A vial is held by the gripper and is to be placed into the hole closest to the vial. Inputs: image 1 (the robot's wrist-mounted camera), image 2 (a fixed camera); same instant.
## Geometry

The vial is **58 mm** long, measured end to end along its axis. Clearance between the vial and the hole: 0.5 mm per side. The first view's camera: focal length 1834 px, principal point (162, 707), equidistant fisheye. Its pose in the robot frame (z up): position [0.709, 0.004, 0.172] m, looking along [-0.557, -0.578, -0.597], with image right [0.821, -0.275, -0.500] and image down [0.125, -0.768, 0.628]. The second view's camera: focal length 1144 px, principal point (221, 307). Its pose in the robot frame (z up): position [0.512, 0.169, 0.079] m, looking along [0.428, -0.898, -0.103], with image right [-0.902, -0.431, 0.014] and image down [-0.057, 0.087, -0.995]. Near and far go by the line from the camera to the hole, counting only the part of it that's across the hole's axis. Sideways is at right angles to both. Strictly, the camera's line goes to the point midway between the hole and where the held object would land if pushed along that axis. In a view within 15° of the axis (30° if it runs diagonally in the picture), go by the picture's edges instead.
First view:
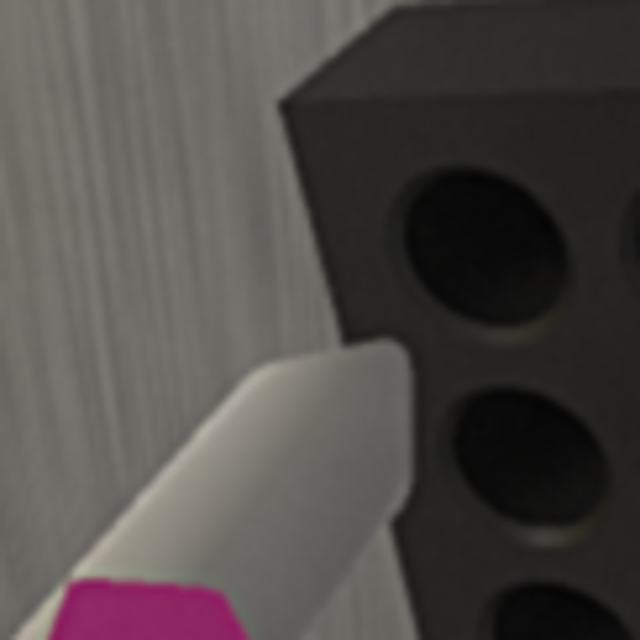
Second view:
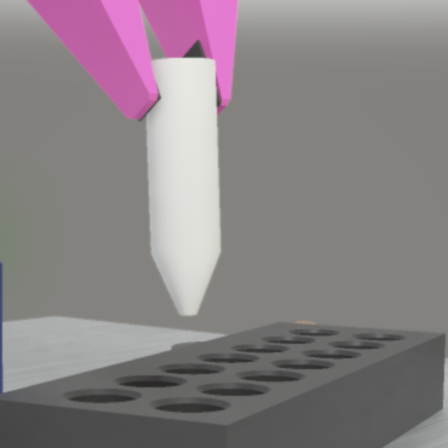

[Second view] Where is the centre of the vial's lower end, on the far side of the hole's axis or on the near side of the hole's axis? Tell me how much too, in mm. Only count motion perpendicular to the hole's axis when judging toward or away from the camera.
0 mm

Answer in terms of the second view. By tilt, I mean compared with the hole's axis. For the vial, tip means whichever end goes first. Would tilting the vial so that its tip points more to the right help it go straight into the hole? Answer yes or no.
no

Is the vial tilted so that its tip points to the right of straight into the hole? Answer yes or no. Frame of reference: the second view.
yes

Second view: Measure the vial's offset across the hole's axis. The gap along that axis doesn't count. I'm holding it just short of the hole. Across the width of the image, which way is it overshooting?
To the left.

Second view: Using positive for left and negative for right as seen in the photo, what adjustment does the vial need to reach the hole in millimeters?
-1 mm

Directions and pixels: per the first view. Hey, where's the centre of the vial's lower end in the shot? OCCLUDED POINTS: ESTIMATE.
(388, 360)

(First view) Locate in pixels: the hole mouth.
(479, 257)

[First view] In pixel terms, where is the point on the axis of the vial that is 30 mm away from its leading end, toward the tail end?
(235, 552)

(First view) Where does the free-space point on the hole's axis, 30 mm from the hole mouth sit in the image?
(344, 417)

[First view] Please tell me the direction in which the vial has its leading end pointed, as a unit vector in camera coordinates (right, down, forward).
[0.47, -0.62, 0.63]

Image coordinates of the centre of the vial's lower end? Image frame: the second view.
(188, 314)

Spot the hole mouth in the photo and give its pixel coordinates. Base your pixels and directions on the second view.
(190, 404)

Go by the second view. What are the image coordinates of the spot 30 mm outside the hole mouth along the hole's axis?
(191, 278)

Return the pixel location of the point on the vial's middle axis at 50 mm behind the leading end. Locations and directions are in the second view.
(181, 99)

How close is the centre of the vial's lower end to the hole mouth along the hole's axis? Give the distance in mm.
22 mm

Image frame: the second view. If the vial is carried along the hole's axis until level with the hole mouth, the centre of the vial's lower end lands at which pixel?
(187, 405)

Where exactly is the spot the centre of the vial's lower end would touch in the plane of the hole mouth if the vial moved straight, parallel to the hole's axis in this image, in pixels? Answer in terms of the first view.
(481, 250)

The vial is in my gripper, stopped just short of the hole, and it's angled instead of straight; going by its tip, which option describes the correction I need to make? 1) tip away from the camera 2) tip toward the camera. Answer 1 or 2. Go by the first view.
2

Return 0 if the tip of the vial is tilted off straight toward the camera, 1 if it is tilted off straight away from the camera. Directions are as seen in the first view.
1
